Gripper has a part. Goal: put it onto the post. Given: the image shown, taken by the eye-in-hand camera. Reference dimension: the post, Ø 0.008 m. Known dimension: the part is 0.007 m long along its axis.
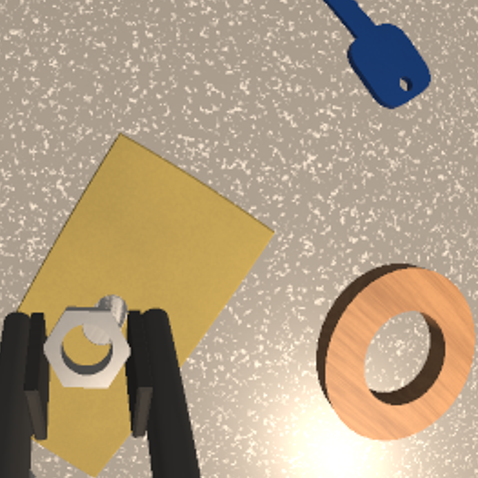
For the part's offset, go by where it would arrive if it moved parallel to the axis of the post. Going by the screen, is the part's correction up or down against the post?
The correction is down on the screen.

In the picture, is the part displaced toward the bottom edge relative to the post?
No

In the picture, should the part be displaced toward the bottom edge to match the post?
Yes

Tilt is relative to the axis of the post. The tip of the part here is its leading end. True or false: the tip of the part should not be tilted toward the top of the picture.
False

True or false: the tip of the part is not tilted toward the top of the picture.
True

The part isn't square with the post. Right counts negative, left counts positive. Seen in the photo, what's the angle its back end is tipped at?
-12.7°
